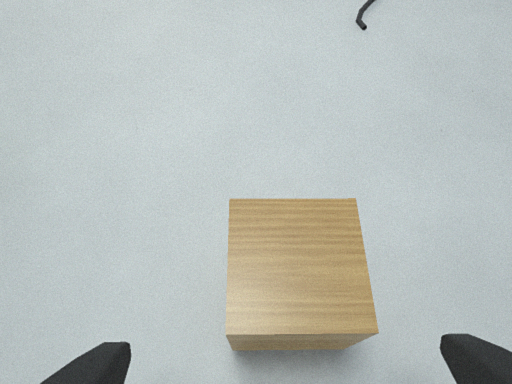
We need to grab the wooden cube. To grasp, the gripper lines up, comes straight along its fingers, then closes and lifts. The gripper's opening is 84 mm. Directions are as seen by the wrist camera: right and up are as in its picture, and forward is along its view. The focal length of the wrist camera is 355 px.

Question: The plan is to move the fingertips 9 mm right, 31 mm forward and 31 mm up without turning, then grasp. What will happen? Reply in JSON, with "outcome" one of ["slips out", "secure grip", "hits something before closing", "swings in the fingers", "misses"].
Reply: {"outcome": "slips out"}
